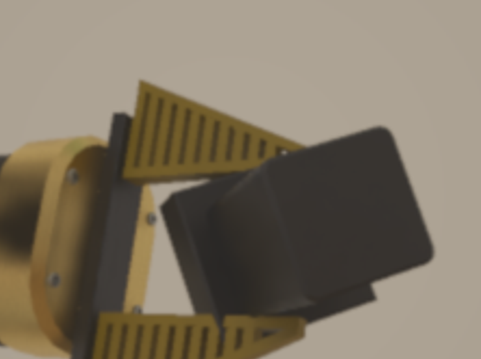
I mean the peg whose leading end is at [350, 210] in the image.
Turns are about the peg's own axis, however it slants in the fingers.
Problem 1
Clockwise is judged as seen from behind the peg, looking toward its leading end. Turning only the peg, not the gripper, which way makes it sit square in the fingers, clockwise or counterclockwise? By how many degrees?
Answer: Counterclockwise, 28°
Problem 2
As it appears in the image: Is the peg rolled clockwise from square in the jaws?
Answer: No
